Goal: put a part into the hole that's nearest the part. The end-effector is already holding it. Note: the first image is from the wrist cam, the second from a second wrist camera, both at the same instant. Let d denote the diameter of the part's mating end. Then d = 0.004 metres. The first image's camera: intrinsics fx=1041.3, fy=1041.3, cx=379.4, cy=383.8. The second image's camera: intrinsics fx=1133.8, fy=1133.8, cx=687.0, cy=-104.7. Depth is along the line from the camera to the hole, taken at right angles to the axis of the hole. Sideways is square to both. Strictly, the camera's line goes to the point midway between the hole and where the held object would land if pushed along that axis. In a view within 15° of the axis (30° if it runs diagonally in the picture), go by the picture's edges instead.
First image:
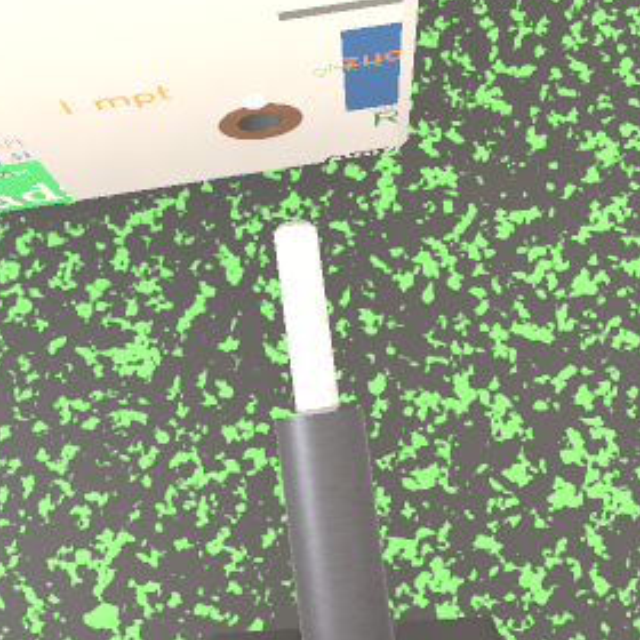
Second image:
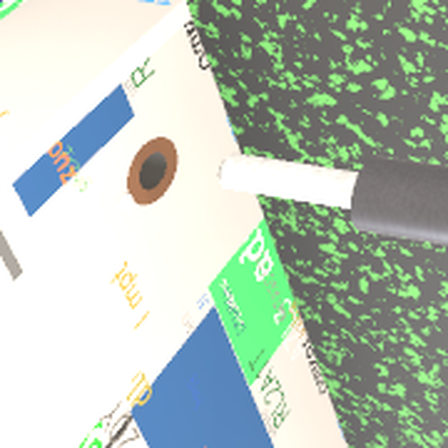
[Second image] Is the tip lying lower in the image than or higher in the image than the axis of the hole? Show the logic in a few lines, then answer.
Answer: Tip at (225, 169), hole at (152, 170)
Gap along the axis ≈ 9.9 mm
Pushed straight in, it lands at (155, 154)
Its miss has a component of 16.5 px toward the top of the picture
Scale that way ≈ 9.02 px/mm
Offset = 16.5 / 9.02 = 1.8 mm
Answer: higher

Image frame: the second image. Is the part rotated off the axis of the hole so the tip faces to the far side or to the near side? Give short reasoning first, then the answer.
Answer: Tip at (225, 169)
20 mm back along its center line: (385, 195)
If it were straight, that would be at (377, 202)
The difference has a component of 6.5 px to the far side
At about 4.42 px/mm, that's 6.5 / 4.42 = 1.5 mm
Its tail end leans asin(1.5 / 20) = 4° that way, so its tip points to the near side
Answer: near side

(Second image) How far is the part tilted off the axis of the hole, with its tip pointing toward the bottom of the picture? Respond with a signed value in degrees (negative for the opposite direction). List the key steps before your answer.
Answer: Tip at (225, 169)
20 mm back along its center line: (385, 195)
If it were straight, that would be at (377, 202)
The difference has a component of 8.8 px toward the top of the picture
At about 9.49 px/mm, that's 8.8 / 9.49 = 0.9 mm
Its tail end leans asin(0.9 / 20) = 3° that way, so its tip points toward the bottom of the picture
Answer: 3
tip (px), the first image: (294, 224)
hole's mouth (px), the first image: (260, 122)
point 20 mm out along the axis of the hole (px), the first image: (292, 328)
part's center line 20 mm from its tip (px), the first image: (321, 436)
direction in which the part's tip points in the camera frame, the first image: [-0.13, -0.99, 0.07]
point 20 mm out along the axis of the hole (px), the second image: (297, 202)
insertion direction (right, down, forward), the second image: [-0.95, -0.11, 0.29]
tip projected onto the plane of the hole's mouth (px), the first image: (278, 124)
